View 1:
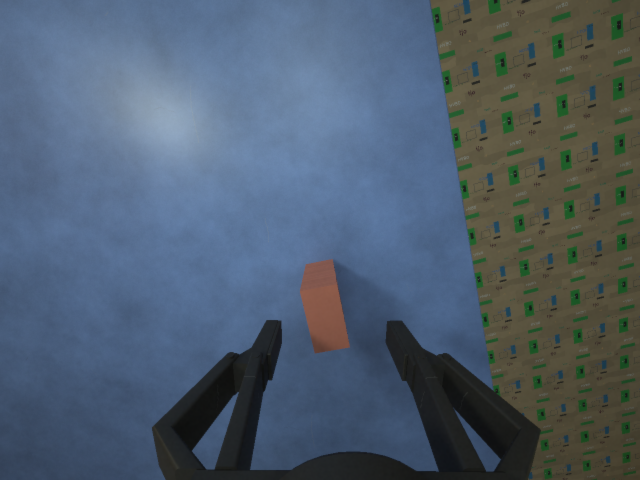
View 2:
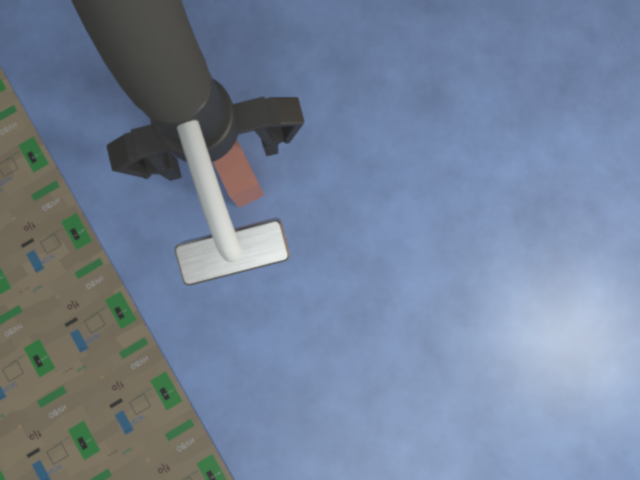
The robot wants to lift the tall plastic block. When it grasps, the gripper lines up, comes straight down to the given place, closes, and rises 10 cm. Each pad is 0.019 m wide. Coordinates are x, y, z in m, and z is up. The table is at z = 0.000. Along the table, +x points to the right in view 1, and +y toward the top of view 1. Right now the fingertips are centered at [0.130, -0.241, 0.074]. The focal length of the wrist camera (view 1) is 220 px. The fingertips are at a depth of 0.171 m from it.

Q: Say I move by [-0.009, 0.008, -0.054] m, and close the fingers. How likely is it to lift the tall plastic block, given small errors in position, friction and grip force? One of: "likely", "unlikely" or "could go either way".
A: likely
